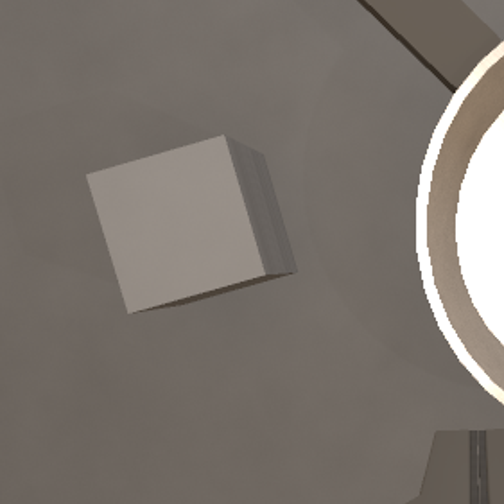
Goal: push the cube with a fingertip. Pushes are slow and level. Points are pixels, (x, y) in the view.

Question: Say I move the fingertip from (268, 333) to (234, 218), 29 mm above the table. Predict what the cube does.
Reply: It slides, and turns counterclockwise by about 30° (seen from above).

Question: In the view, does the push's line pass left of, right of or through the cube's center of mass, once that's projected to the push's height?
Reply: Right of it

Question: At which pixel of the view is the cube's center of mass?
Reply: (201, 227)

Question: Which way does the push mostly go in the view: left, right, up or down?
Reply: up
